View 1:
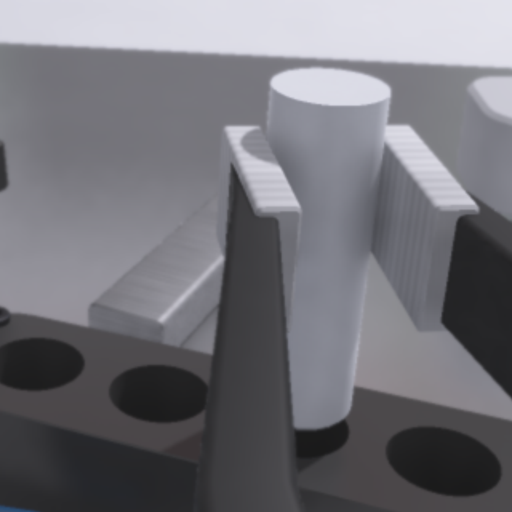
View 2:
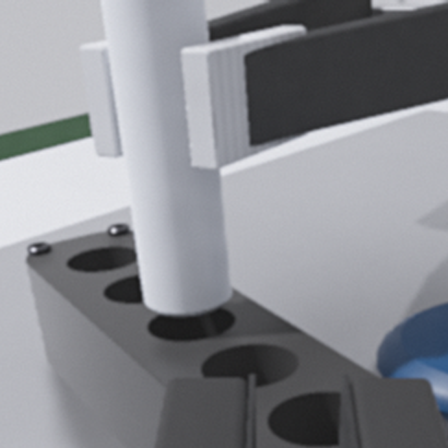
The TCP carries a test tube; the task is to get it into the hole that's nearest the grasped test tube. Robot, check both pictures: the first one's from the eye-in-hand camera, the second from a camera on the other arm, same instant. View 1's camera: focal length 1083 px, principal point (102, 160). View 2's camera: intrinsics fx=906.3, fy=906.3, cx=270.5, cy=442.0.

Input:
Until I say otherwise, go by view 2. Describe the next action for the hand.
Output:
It's lined up and straight, so push it straight in.
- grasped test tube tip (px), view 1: (297, 401)
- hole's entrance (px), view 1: (294, 424)
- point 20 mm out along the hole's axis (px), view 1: (304, 326)
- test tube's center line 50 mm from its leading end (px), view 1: (325, 135)
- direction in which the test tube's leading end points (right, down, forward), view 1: [-0.02, 0.92, 0.38]
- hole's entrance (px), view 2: (191, 322)
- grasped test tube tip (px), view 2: (189, 300)
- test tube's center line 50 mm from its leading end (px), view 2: (158, 42)
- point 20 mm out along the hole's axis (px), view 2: (180, 231)
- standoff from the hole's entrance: 5.0 mm
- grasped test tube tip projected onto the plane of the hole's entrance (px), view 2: (191, 322)
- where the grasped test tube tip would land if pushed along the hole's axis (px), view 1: (295, 425)
